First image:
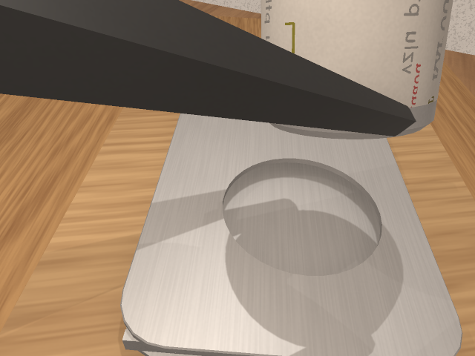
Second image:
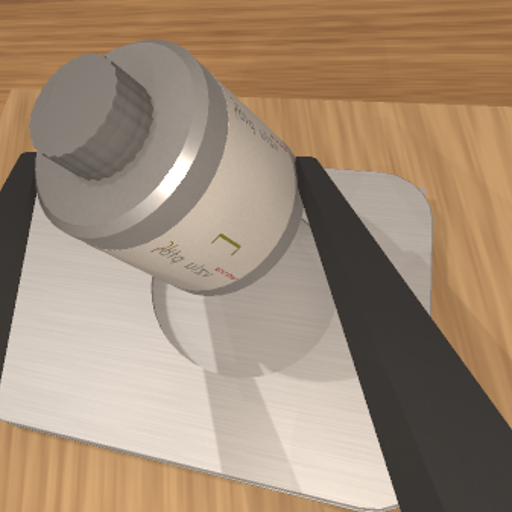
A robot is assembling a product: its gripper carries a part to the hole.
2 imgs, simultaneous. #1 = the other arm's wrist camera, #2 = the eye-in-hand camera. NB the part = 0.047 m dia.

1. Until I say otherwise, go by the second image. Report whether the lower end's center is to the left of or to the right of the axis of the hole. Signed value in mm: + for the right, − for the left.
2.3
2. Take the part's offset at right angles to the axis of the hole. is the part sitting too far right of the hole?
yes
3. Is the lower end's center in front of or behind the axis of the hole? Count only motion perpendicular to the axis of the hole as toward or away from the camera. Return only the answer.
behind
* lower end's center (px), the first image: (343, 119)
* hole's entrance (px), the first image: (301, 207)
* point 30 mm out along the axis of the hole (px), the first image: (317, 140)
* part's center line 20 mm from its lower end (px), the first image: (348, 47)
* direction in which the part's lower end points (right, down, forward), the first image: [0.03, 0.93, 0.36]
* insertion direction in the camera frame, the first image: [-0.05, 0.74, 0.67]
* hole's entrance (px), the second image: (240, 281)
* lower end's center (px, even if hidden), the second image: (223, 209)
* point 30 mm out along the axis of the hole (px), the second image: (226, 243)
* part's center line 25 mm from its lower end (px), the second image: (170, 172)
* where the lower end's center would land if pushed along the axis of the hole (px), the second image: (241, 262)
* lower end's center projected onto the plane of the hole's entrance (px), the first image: (318, 208)
